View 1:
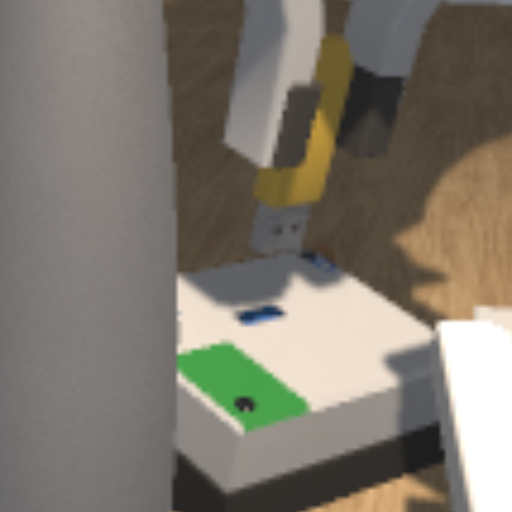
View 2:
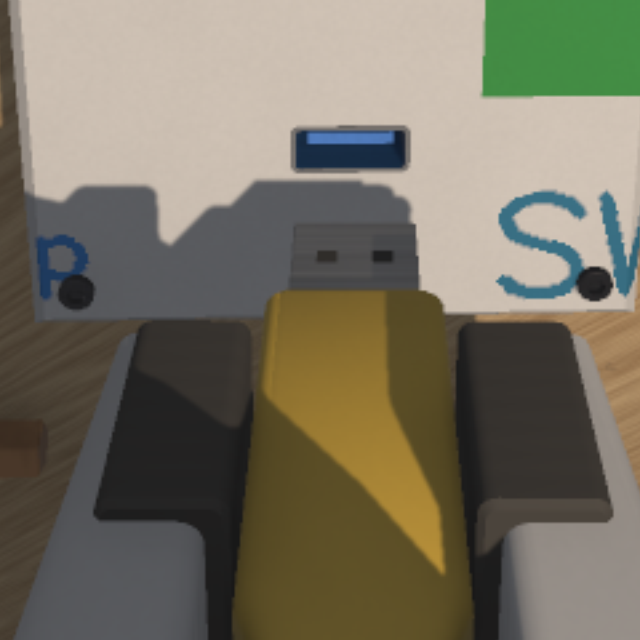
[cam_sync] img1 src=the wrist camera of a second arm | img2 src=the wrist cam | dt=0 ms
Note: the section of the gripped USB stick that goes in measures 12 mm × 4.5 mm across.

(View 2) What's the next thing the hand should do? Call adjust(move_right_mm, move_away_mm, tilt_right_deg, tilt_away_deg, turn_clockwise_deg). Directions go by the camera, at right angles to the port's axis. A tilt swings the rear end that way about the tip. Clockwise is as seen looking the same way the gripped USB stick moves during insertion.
adjust(0.0, 0.1, 2, 0, 0)
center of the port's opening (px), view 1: [259, 315]
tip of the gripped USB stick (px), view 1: [274, 247]
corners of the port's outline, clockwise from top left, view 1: [232, 314], [273, 305], [286, 315], [246, 325]
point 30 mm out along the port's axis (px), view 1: [285, 195]
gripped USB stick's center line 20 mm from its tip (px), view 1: [294, 165]
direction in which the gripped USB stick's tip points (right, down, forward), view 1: [-0.19, 0.92, 0.35]
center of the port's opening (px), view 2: [350, 149]
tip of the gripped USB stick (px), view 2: [354, 240]
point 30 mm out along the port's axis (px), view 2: [359, 326]
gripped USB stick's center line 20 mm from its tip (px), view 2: [354, 382]
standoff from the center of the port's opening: 17.3 mm
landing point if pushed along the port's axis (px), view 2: [350, 148]
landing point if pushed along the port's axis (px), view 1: [260, 315]

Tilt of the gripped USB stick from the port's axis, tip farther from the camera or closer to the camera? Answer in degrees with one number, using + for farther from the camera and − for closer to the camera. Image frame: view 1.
-1.3
